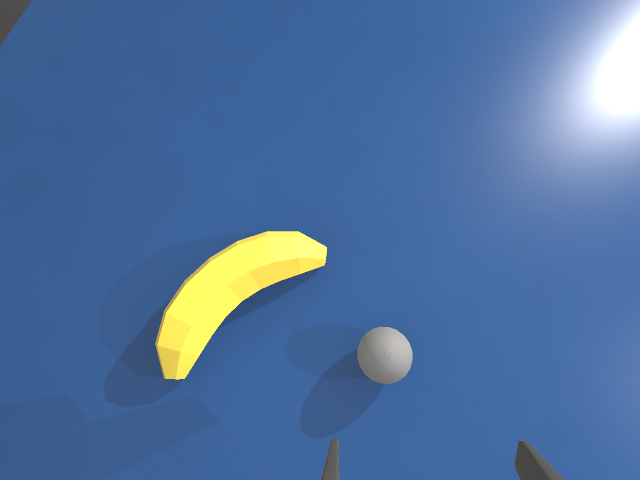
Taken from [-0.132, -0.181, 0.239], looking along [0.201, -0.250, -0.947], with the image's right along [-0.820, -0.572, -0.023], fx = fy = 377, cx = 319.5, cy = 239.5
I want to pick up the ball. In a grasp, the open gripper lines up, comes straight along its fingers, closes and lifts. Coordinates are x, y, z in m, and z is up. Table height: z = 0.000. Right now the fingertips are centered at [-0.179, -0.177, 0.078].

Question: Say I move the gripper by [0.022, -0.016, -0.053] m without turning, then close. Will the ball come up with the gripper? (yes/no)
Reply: no

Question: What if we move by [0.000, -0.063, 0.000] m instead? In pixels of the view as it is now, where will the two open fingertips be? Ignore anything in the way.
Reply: [421, 313] and [583, 314]

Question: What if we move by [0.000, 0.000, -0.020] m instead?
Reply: [336, 440] and [494, 443]

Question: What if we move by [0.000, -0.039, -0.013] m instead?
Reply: [387, 362] and [542, 363]

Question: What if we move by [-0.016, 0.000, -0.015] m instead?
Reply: [369, 467] and [535, 470]
